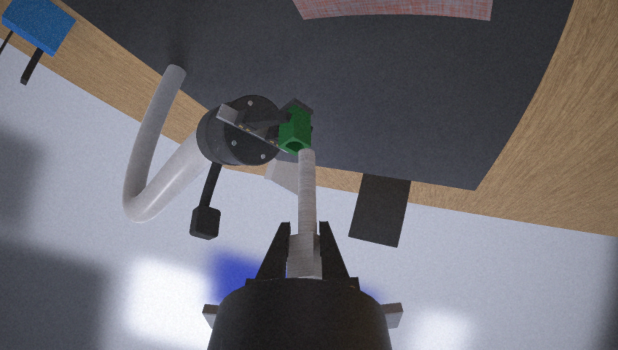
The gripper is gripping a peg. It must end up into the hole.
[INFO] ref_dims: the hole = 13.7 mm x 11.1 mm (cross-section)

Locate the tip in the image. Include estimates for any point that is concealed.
(306, 153)
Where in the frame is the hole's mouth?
(294, 147)
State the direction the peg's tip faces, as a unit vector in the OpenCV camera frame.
[-0.02, -0.87, 0.49]
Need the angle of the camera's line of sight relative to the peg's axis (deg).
55.5°
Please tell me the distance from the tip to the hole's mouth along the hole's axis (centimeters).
0.6 cm
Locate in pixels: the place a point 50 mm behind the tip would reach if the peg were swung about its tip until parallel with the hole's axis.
(306, 219)
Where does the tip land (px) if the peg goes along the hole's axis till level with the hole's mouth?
(306, 146)
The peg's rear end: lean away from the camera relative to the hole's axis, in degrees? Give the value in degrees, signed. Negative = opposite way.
0.0
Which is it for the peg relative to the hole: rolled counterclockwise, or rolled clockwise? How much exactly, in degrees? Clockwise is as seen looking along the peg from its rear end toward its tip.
clockwise, 17.6°
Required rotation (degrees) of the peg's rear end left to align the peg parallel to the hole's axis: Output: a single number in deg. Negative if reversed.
0.0
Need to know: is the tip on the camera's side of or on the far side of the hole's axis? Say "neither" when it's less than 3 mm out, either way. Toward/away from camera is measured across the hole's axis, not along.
neither
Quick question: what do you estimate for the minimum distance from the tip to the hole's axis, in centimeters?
0.9 cm
